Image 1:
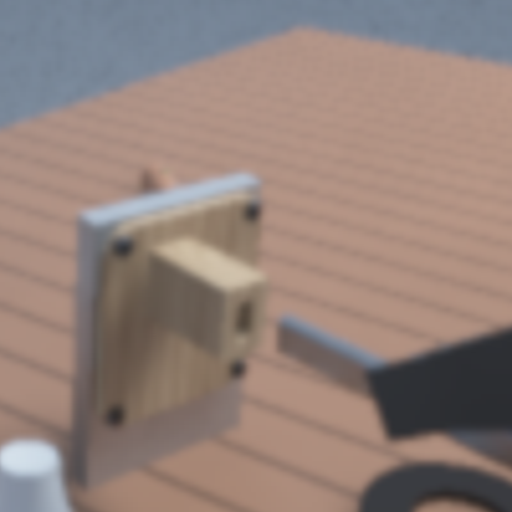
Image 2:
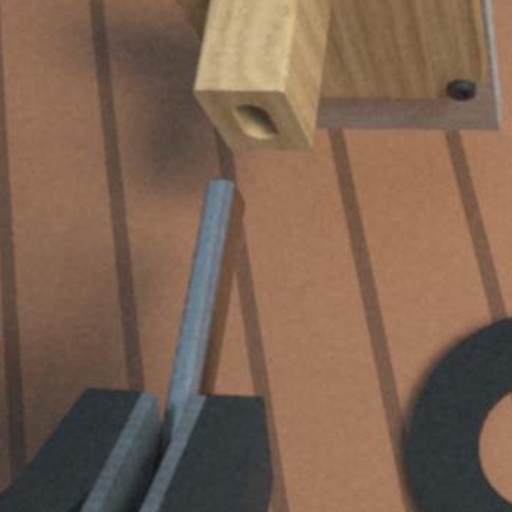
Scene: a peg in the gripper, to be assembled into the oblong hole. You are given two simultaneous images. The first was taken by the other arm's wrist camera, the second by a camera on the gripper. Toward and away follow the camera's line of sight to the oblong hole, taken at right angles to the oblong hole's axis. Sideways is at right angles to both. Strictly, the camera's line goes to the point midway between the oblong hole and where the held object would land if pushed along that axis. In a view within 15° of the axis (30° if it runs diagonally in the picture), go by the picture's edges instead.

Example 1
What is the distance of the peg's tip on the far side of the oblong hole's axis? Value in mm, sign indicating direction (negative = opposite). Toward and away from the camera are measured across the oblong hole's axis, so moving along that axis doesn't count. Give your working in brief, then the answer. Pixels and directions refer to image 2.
Image 2: tip at x=227, y=191, oblong hole at x=255, y=122
Image 1: tip at x=281, y=332, oblong hole at x=245, y=319
Let g be the gap along the axis, d the offset away from image 2's camera, and s the offset to the right in image 2
s ≈ -2.7 mm
In image 2 it looks 11.3 mm out along the axis: 0.89 g + 0.46 d = 11.3
In image 1 it looks -1.6 mm across the axis (down is positive): 0.97 d - 0.24 s = -1.6
Solving: g = 13.9 mm, d = -2.3 mm
Answer: -2.3

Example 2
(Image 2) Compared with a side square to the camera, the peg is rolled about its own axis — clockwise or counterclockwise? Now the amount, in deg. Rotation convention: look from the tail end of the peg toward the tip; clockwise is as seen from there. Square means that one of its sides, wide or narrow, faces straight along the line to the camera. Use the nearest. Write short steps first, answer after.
Across its tip, its midline runs from x=216, y=190 to x=238, y=191
Square to the camera, that would run from x=215, y=189 to x=238, y=193
So it's rolled about 18° counterclockwise
Answer: Counterclockwise, 18°
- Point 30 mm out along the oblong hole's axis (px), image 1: x=335, y=369
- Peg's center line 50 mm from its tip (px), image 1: x=454, y=417
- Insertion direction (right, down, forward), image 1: [-0.63, -0.33, 0.71]
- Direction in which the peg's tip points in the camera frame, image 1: [-0.63, -0.30, 0.72]
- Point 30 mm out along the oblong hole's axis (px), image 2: x=229, y=294
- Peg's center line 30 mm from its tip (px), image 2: x=194, y=375
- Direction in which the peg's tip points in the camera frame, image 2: [0.05, -0.92, 0.39]
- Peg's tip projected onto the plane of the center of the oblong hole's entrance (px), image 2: x=239, y=112
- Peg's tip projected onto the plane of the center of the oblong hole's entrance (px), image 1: x=241, y=310
